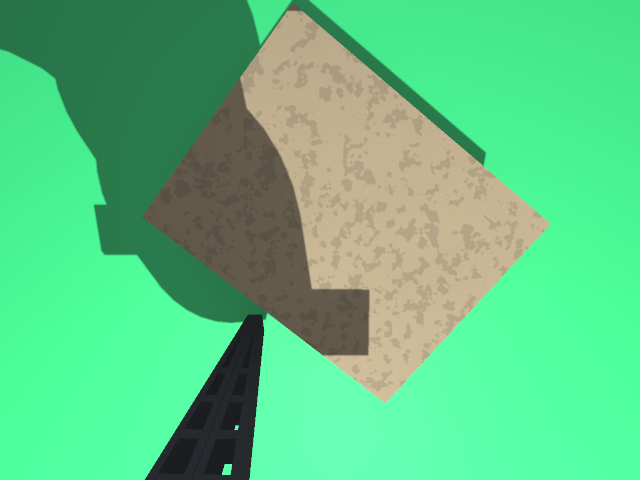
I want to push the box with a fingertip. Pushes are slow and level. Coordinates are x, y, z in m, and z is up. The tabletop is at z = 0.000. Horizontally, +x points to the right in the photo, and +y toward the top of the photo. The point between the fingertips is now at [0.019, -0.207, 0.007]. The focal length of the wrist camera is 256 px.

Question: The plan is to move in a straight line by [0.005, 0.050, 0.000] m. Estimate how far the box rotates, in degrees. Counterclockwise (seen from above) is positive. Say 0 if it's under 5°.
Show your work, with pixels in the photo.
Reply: The push goes from [256, 322] to [264, 215].
In the photo, it goes mostly up.
The center of mass is at [339, 218].
The push's line passes left of the center of mass.
Pushing up, left of the center of mass, turns it clockwise.
Answer: -22

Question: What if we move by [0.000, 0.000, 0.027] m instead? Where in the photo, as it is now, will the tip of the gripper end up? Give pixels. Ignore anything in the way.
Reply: [235, 355]

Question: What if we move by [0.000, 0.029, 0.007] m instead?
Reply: [249, 265]

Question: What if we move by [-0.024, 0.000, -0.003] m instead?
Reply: [209, 319]

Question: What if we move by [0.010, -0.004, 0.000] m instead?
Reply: [277, 330]

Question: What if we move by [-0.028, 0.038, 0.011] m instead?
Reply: [177, 245]
